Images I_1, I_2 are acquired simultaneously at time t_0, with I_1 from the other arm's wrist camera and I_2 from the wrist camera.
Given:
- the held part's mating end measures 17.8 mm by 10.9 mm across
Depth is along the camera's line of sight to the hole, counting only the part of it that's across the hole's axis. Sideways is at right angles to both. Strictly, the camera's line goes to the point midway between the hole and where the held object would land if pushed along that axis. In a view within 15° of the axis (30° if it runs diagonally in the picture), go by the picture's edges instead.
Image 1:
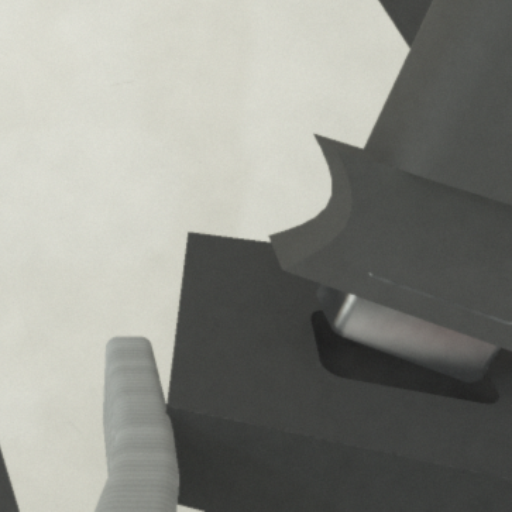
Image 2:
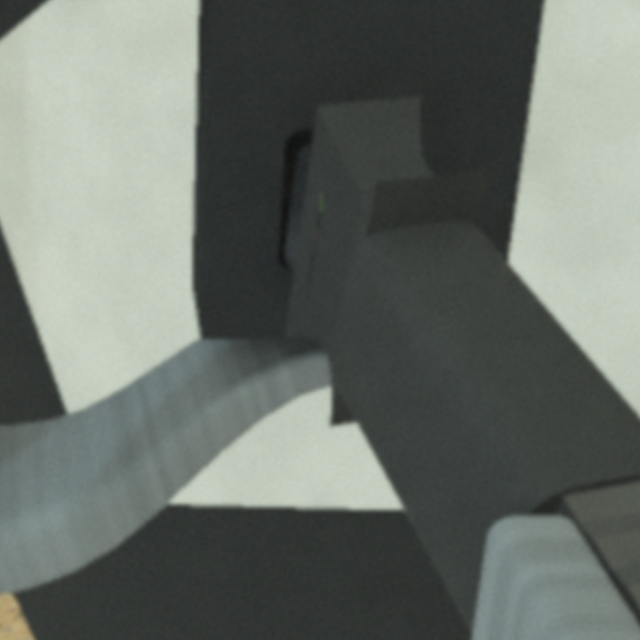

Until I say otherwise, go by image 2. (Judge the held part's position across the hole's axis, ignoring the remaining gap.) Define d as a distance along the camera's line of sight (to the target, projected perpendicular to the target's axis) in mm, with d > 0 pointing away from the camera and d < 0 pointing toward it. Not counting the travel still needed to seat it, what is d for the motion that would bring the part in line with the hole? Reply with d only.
2.1
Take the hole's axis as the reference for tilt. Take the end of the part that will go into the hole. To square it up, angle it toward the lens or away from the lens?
Away from the lens
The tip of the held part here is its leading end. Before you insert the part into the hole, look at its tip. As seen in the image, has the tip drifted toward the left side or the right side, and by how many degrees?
The left side, 3.3 degrees
